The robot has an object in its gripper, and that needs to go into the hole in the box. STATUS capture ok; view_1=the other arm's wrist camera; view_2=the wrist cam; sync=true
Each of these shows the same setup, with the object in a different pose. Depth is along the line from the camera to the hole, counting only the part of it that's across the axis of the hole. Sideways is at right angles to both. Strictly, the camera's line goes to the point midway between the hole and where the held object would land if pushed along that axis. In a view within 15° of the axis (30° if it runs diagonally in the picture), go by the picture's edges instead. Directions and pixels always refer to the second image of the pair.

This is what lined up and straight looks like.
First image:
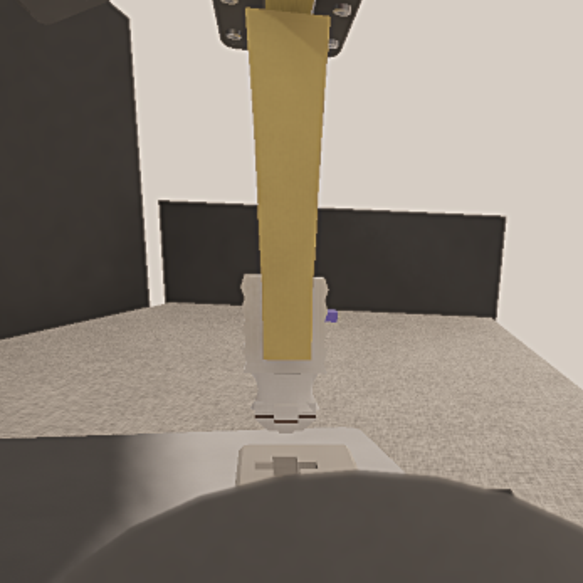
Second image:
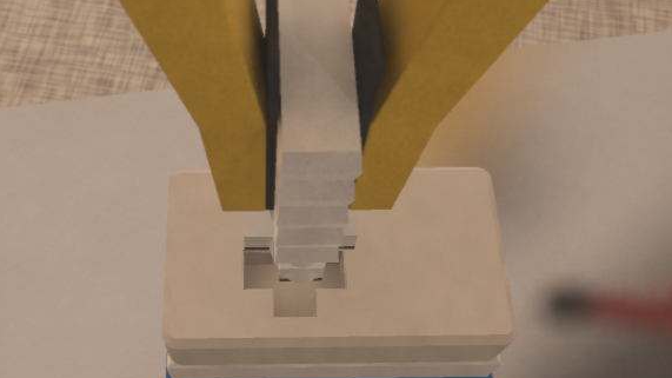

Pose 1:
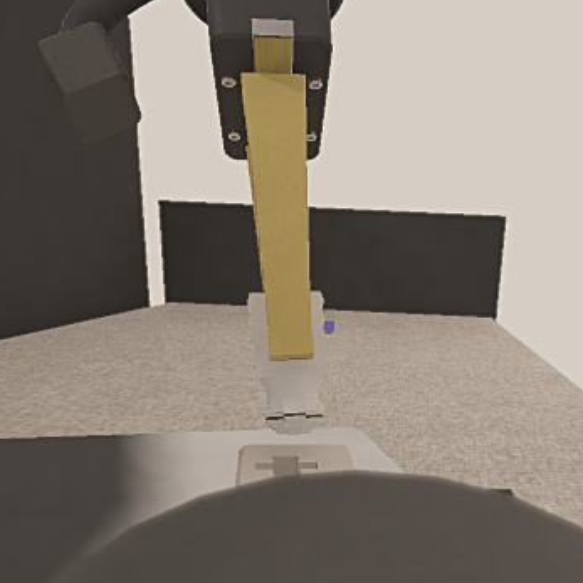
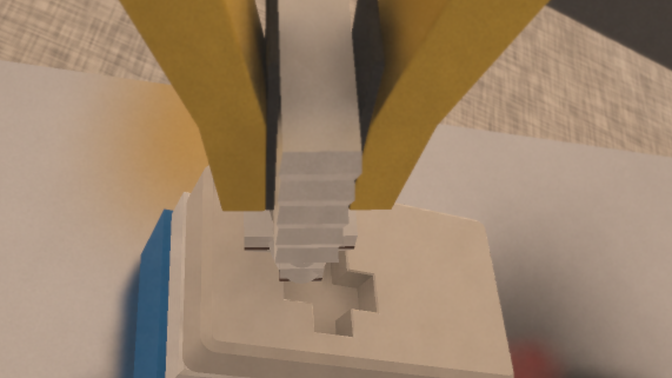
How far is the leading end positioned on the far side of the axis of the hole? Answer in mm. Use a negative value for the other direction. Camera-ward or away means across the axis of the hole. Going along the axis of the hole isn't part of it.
-5.0

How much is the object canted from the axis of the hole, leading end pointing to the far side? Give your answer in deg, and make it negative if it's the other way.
+17

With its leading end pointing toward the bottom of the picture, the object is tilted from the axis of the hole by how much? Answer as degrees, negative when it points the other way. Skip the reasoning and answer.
+14

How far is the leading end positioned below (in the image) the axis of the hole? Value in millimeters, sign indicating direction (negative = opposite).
-11.4

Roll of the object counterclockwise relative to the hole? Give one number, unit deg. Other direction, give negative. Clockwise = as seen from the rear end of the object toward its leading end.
0

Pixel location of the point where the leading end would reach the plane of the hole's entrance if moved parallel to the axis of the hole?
(279, 261)

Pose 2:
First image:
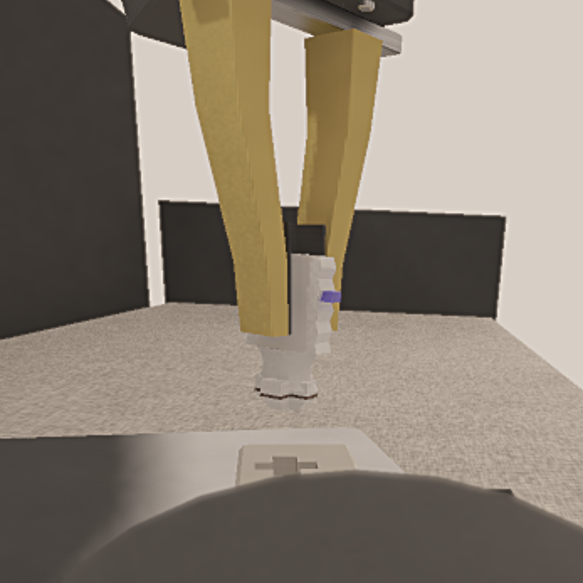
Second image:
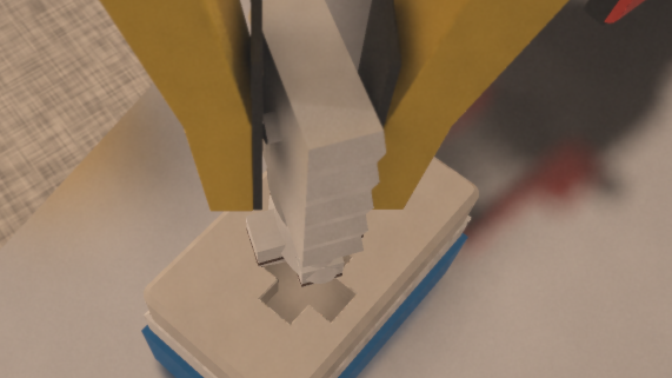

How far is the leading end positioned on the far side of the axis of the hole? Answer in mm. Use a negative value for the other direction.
-2.2

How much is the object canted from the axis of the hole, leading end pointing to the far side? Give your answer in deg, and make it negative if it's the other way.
-1

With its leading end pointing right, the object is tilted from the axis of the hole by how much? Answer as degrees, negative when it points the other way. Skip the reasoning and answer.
+2

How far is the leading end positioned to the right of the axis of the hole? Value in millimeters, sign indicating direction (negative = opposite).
-1.5

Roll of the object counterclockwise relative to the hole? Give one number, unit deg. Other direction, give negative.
-32

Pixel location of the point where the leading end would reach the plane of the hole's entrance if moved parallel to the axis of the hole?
(298, 285)

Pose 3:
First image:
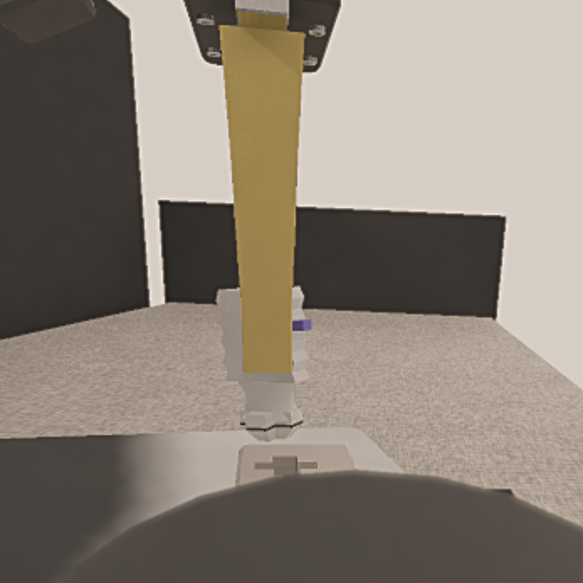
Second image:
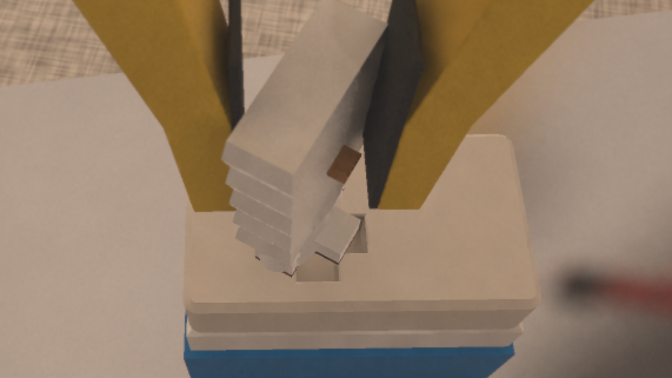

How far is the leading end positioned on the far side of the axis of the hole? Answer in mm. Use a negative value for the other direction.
-4.9

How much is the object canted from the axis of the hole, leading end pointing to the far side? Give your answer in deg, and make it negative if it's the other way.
+5

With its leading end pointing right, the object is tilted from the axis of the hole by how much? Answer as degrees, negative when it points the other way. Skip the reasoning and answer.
+1

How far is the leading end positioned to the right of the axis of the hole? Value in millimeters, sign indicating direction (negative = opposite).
-3.4

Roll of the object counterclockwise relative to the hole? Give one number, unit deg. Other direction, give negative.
-31

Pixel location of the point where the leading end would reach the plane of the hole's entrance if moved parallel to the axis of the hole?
(297, 252)
